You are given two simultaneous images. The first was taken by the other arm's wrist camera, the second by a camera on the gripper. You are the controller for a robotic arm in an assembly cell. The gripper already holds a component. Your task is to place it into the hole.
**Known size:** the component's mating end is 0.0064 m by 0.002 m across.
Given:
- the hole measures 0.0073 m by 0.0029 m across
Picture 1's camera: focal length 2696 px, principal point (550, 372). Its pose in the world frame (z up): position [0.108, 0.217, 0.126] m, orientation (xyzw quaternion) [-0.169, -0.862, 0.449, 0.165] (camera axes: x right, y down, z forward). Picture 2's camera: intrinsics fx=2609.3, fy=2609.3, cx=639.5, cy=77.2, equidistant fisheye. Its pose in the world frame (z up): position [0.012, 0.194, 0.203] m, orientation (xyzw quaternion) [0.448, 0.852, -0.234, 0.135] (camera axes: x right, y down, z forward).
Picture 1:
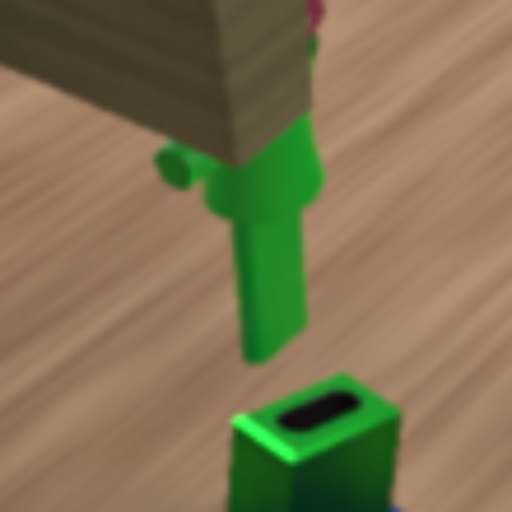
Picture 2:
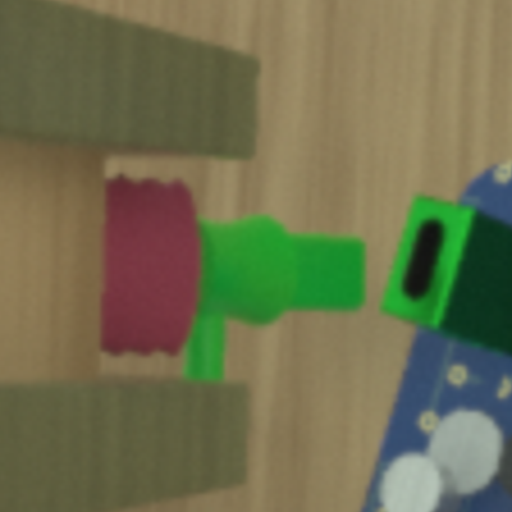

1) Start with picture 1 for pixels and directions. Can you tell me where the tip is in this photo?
(275, 340)
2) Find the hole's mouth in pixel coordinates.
(319, 411)
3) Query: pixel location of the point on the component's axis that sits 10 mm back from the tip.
(267, 229)
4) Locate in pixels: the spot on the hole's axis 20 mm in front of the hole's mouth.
(345, 167)
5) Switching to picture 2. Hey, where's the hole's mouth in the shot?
(423, 258)
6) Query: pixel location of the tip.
(356, 274)
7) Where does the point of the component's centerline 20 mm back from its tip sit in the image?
(212, 269)
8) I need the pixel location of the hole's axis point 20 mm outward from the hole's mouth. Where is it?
(294, 203)
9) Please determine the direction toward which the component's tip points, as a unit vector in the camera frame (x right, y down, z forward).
[0.47, 0.08, 0.88]
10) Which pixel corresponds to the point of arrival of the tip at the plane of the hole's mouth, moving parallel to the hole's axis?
(395, 289)
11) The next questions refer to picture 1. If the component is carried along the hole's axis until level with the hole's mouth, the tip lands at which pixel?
(268, 413)
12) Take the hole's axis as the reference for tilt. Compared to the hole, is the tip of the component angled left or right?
Right.
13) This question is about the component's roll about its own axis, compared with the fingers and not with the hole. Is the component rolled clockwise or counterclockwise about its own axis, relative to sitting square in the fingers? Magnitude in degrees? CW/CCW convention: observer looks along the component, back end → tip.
0°
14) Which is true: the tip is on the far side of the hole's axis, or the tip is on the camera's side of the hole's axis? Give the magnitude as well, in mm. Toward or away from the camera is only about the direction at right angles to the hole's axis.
1.0 mm to the camera's side
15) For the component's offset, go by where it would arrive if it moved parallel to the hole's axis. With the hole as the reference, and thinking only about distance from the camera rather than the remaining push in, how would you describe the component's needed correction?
Further from the camera
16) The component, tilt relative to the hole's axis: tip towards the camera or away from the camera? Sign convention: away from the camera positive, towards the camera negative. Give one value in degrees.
9
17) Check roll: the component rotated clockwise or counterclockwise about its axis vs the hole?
counterclockwise
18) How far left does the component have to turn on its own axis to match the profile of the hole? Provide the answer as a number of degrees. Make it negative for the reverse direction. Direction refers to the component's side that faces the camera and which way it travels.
11
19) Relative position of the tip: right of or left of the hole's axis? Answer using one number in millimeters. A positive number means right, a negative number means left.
-3.6
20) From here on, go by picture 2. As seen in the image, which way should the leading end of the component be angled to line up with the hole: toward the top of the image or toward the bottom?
bottom
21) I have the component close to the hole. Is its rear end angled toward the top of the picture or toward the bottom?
Bottom
